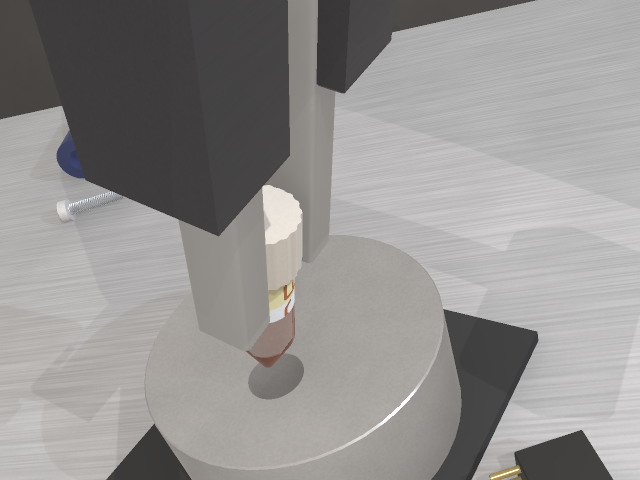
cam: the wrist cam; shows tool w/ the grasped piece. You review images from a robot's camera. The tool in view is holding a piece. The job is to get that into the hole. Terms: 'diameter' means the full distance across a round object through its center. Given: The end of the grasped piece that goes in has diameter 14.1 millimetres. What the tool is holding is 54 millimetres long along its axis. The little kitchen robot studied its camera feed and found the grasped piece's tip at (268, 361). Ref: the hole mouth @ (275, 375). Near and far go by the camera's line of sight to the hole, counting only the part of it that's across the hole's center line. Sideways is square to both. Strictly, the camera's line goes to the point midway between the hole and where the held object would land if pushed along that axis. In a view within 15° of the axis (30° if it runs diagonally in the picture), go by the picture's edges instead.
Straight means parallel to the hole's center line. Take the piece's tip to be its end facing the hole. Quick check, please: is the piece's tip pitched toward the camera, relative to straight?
No
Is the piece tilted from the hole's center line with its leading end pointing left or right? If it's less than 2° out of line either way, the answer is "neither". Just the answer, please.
left
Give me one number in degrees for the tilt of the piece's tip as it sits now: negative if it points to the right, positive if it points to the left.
+11°
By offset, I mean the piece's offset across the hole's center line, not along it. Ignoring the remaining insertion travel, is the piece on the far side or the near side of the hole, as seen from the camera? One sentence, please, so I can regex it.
It is on the far side.
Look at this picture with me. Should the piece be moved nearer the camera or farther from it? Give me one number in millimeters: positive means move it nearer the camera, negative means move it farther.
+0.8 mm
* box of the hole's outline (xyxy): [248, 353, 303, 399]
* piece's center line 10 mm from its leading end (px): (266, 339)
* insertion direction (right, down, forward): [0.26, 0.77, 0.59]
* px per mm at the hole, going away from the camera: 2.7
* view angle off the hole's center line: 45°
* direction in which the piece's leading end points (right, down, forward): [-0.02, 0.68, 0.73]
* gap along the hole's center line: 5.0 mm
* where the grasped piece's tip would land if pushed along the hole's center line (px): (273, 374)
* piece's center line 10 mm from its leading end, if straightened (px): (255, 335)
